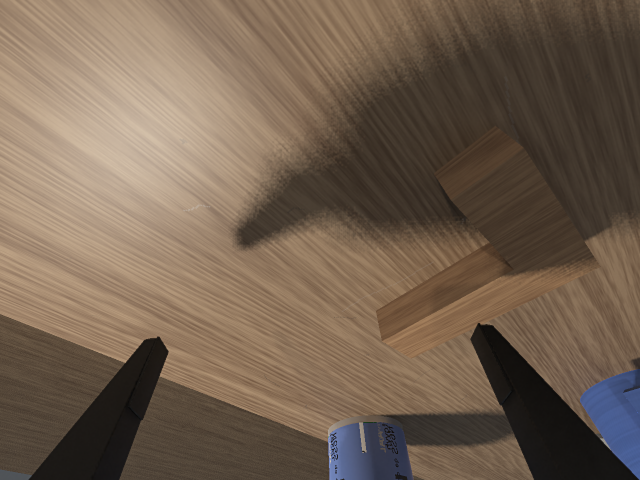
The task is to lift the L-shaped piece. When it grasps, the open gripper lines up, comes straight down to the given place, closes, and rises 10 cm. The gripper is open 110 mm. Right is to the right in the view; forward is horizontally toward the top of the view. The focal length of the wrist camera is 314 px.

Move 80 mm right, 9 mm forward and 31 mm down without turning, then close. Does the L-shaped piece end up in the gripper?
Yes.

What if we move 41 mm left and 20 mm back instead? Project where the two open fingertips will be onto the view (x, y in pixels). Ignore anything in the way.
(74, 374) and (353, 363)

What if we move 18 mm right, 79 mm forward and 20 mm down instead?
(165, 89) and (612, 70)

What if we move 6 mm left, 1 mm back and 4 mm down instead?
(151, 335) and (452, 323)

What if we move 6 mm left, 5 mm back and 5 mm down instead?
(156, 340) and (449, 328)

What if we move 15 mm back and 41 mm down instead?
(203, 286) and (430, 277)

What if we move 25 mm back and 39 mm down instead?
(208, 303) and (426, 294)

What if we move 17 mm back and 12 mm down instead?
(187, 340) and (449, 329)
